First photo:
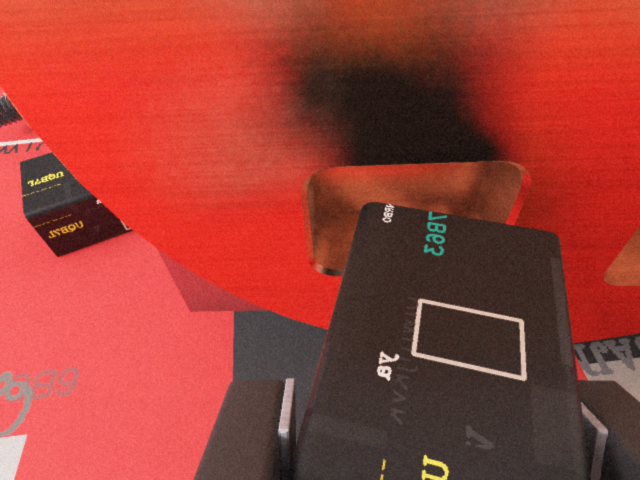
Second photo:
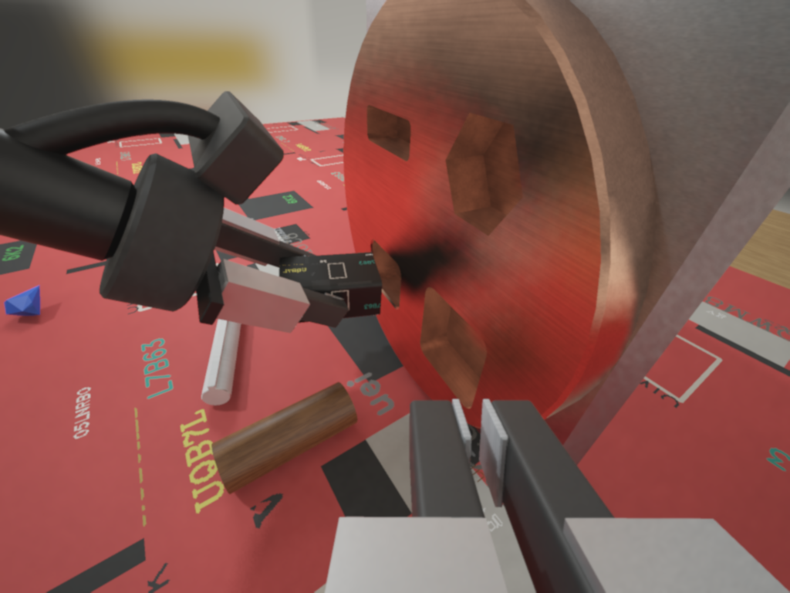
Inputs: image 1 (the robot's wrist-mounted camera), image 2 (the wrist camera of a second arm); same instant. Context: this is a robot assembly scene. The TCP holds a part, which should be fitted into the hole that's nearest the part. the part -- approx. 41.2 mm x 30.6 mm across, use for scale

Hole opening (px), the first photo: (408, 227)
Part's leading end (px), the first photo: (444, 262)
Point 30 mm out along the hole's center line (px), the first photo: (426, 337)
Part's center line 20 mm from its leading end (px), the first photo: (438, 337)
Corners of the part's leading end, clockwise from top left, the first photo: (361, 199), (566, 233), (516, 316), (354, 283)
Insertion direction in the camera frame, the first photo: [0.00, -0.77, 0.64]
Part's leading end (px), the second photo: (375, 282)
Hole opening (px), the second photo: (384, 273)
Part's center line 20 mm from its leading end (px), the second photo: (348, 284)
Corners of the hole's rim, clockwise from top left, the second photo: (371, 237), (400, 268), (398, 311), (371, 277)
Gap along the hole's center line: 10.6 mm
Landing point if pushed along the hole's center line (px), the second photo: (388, 279)
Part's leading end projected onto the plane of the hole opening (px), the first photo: (437, 227)

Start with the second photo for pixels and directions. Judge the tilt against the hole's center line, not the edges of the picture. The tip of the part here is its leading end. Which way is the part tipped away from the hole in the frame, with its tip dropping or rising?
dropping

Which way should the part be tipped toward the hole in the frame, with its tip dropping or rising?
rising

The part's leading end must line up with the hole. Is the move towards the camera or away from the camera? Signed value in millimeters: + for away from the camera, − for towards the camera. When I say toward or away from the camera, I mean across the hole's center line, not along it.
5.4

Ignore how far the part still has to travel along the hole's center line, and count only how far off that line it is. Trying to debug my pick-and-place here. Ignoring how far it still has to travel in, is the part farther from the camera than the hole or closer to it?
Closer

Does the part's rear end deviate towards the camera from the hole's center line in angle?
No

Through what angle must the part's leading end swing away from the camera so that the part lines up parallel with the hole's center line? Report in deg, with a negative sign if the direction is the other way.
10

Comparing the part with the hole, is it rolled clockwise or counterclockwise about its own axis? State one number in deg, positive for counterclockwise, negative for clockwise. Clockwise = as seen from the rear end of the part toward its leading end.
-2

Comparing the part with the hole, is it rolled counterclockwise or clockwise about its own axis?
Clockwise

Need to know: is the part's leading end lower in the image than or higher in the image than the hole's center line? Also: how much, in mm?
4.7 mm lower

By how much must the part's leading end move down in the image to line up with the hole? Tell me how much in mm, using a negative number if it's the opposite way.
-4.7
